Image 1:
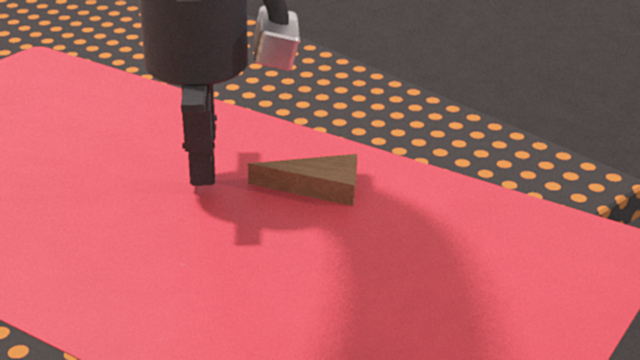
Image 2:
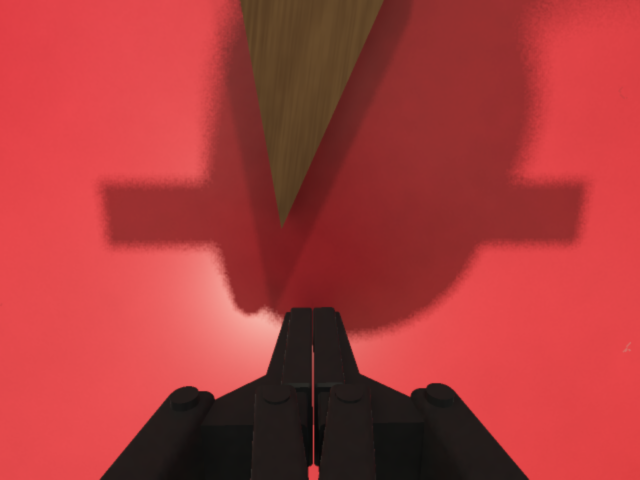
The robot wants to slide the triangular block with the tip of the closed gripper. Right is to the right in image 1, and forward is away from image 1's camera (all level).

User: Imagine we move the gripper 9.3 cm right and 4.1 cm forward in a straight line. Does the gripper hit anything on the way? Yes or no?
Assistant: Yes
